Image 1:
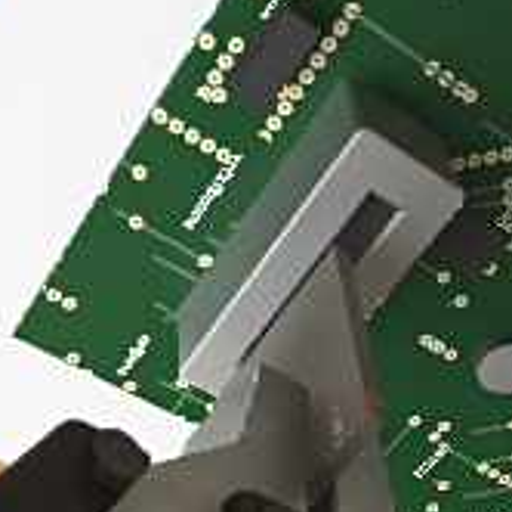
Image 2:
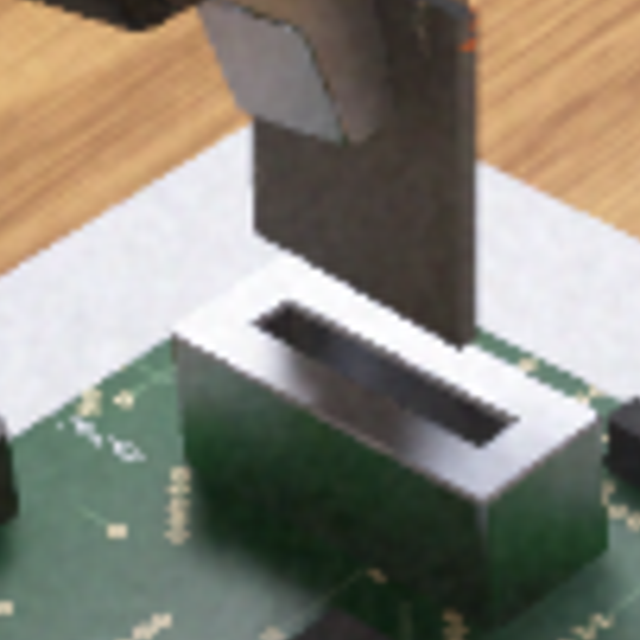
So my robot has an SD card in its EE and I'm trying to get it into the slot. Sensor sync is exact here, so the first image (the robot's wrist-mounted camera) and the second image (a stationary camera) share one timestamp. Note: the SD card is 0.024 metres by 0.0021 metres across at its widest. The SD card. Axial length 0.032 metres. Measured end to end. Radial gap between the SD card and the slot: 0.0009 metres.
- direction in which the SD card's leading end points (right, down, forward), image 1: [-0.07, -0.63, 0.77]
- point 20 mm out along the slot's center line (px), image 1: (336, 397)
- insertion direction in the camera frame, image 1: [-0.09, -0.67, 0.73]
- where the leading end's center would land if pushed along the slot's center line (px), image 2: (368, 334)

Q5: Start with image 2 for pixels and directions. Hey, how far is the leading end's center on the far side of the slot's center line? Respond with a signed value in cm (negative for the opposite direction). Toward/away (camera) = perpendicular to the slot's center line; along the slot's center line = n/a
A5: 0.5

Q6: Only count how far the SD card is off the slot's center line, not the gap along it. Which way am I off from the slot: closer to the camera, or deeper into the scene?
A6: Deeper into the scene.
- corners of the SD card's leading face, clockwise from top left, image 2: (253, 236), (271, 225), (477, 343), (459, 354)

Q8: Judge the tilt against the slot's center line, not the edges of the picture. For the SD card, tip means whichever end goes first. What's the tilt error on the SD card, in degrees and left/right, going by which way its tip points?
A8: 4° left

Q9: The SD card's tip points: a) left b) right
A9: a

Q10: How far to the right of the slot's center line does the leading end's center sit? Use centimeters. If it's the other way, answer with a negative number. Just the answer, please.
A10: -0.1

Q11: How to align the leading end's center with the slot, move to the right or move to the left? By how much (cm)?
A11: right, 0.1 cm
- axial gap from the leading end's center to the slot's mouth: 0.5 cm
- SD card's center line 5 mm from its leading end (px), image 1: (279, 355)
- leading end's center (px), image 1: (277, 332)
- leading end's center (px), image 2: (364, 289)
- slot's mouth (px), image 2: (382, 370)
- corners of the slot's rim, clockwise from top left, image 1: (371, 194), (399, 212), (266, 379), (239, 365)
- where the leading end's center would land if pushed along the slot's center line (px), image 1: (274, 309)
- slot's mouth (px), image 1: (316, 292)
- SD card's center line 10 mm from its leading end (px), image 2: (362, 188)
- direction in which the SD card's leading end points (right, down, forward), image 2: [-0.07, 0.80, 0.59]

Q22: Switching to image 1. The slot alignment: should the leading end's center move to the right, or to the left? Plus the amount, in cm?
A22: right, 0.5 cm
